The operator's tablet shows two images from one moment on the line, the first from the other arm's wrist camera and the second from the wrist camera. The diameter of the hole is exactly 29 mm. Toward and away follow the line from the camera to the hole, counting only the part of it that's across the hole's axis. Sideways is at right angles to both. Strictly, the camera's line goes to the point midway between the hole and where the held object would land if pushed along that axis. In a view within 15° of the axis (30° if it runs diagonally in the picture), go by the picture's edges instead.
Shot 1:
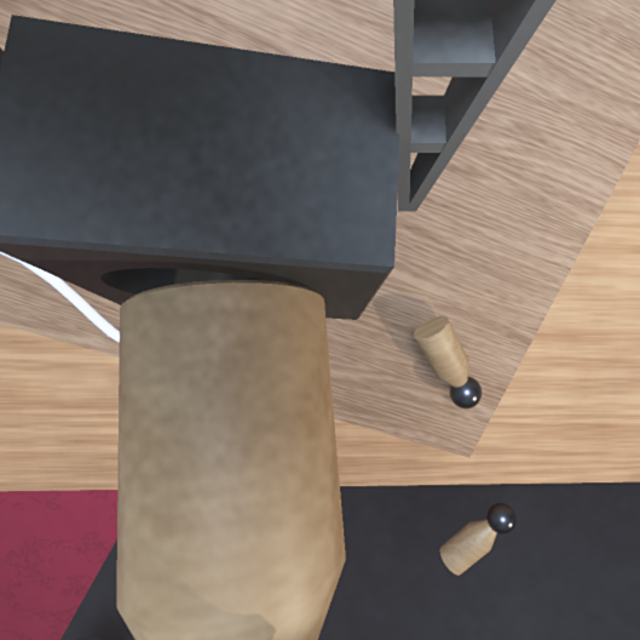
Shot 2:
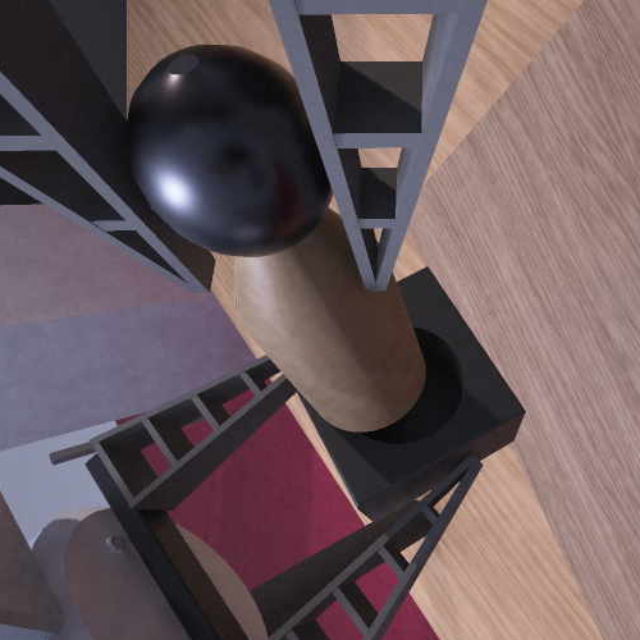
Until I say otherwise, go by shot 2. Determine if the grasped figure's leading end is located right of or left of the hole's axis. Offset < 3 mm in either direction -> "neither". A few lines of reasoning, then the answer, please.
Leading end at [368, 377], hole at [400, 382]
Gap along the axis ≈ 2.7 mm
Pushed straight in, it lands at [369, 382]
Its miss has a component of 28.6 px left
Scale that way ≈ 4.43 px/mm
Offset = 28.6 / 4.43 = 6.5 mm
Answer: Left
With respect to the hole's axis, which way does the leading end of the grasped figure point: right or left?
Right
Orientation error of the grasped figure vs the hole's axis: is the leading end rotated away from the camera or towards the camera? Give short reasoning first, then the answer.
If it were straight, the grasped figure would be seen about 24° from end-on
It's seen about 32° from end-on
Its back end leans 32 - 24 = 8° away from the camera, so its leading end points towards the camera
Answer: Towards
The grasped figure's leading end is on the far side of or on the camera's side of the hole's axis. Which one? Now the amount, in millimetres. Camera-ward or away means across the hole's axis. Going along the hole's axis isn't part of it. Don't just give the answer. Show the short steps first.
Shot 2: leading end at [368, 377], hole at [400, 382]
Shot 1: leading end at [228, 305], hole at [212, 292]
Let g be the gap along the axis, d the offset away from shot 2's camera, and s the offset to the right in shot 2
s ≈ -6.5 mm
In shot 2 it looks 2.8 mm out along the axis: 0.38 g + 0.92 d + 0.07 s = 2.8
In shot 1 it looks 1.6 mm out along the axis: 0.98 g + 0.17 s = 1.6
Solving: g = 2.8 mm, d = 2.4 mm
Answer: 2.4 mm to the far side
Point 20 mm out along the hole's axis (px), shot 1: [197, 429]
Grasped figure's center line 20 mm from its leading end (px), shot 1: [234, 454]
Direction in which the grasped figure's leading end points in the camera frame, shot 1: [-0.12, -0.97, 0.22]
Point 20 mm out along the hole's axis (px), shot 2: [390, 344]
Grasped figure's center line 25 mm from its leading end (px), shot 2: [330, 314]
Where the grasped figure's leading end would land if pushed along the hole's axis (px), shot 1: [230, 285]
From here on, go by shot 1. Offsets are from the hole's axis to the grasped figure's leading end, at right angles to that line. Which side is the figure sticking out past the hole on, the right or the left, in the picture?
right
